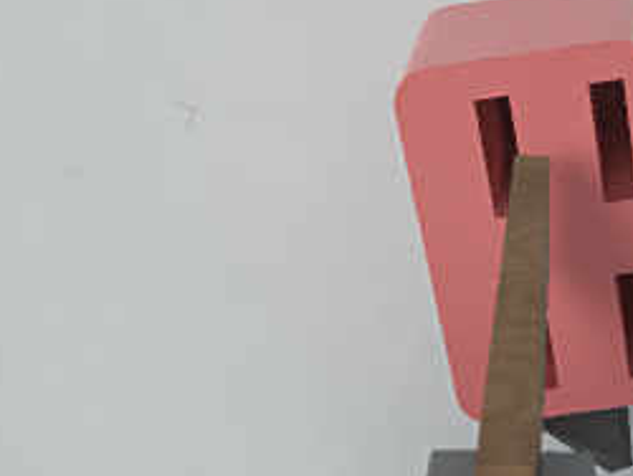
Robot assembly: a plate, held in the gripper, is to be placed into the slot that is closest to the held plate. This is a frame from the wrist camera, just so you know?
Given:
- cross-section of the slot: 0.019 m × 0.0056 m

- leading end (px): (532, 217)
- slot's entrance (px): (502, 158)
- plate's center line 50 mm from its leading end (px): (522, 348)
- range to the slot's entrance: 23.1 cm
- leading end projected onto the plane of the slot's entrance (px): (534, 178)

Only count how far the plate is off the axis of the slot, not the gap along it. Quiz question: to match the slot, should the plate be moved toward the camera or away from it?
Toward it

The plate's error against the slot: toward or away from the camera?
Away

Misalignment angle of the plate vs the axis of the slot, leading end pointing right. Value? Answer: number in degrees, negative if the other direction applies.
0

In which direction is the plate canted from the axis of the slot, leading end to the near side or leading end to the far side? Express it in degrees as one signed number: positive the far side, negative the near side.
+1

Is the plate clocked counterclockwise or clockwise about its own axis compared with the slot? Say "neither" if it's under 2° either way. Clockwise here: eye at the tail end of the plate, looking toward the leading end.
clockwise

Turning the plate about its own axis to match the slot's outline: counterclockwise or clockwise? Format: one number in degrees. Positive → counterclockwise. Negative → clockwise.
+10

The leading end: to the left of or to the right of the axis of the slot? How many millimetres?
right, 5 mm

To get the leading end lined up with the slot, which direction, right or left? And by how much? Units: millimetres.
left, 5 mm
